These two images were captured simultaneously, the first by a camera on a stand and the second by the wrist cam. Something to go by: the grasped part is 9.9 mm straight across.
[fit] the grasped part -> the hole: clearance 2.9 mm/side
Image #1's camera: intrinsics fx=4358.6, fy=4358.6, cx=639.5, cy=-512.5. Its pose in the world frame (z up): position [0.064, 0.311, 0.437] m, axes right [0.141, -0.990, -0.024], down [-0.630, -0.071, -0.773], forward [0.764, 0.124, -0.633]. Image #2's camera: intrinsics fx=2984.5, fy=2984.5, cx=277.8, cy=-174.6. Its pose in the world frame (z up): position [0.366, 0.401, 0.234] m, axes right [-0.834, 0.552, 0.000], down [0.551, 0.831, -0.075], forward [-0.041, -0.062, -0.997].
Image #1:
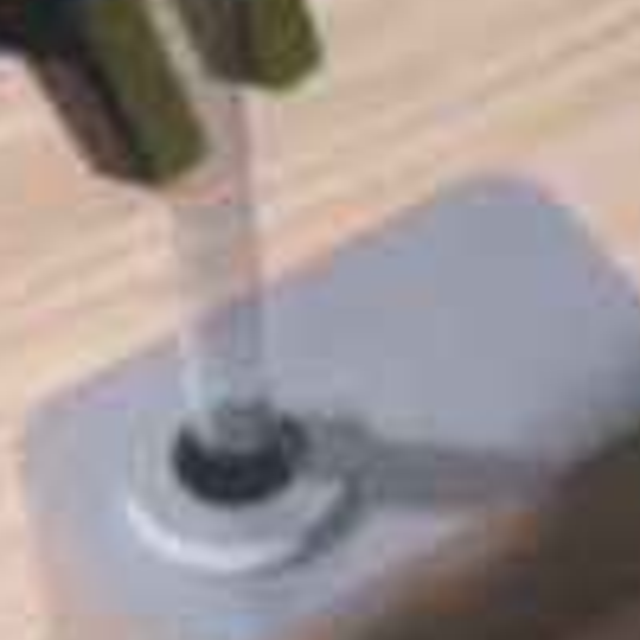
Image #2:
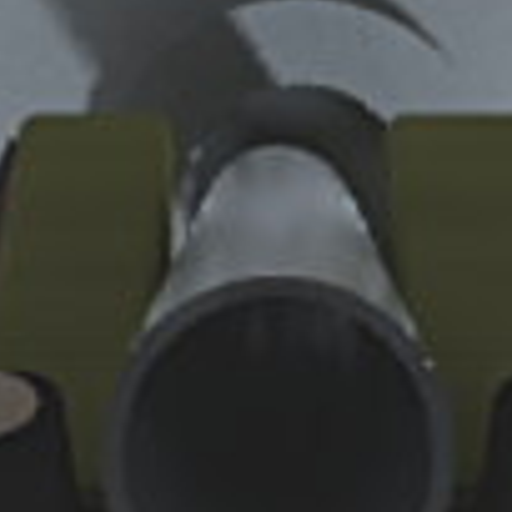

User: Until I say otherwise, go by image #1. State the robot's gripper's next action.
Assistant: It's lined up and straight, so guide it straight in.
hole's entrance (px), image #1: (238, 452)
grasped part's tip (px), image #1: (238, 421)
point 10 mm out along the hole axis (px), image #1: (231, 397)
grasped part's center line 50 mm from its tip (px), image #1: (200, 123)
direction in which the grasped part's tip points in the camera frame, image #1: [0.02, 0.77, 0.63]
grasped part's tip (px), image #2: (278, 223)
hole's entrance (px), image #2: (300, 202)
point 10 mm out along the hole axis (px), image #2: (301, 210)
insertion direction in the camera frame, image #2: [0.00, 0.07, 1.00]
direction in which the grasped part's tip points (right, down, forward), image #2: [0.00, 0.07, 1.00]
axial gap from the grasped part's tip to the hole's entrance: 3.4 mm
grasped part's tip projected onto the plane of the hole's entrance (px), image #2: (278, 220)
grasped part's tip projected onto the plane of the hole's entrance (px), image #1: (240, 440)

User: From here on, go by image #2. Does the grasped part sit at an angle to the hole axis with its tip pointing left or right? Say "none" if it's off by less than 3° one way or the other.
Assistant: none

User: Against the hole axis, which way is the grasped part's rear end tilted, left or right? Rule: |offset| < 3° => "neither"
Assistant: neither
